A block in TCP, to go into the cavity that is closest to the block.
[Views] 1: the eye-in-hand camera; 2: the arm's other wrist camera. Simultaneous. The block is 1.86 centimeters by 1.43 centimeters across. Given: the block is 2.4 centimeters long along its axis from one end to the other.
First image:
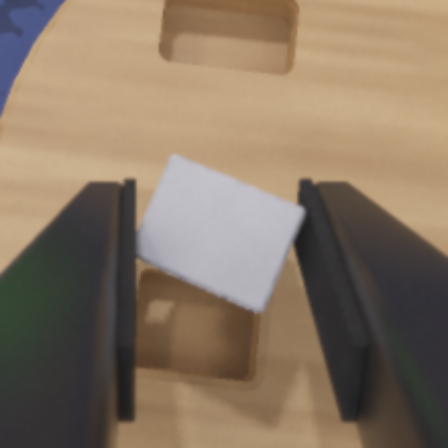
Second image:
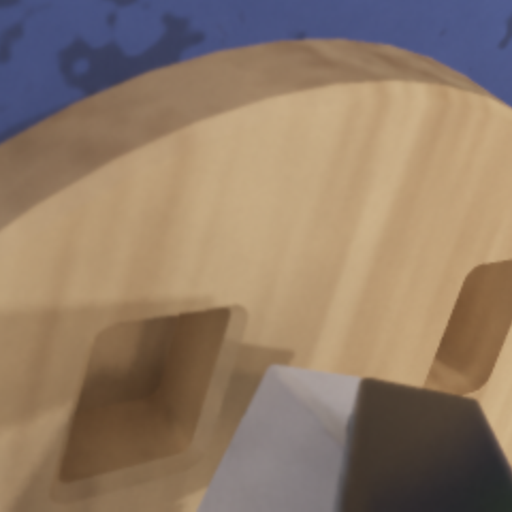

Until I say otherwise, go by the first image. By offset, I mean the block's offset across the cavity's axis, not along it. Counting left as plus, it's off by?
-3.4 mm
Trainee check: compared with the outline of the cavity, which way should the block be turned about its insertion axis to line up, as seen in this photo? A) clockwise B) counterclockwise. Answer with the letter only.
B
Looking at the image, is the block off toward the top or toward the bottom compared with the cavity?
It's off toward the top of the image.
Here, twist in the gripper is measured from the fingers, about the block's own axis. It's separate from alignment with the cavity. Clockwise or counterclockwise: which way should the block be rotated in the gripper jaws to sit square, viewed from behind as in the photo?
Counterclockwise
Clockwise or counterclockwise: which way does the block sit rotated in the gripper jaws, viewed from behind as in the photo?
Clockwise
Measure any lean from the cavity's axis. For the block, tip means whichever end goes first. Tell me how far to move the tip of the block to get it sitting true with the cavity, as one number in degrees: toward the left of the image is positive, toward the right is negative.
6.6°
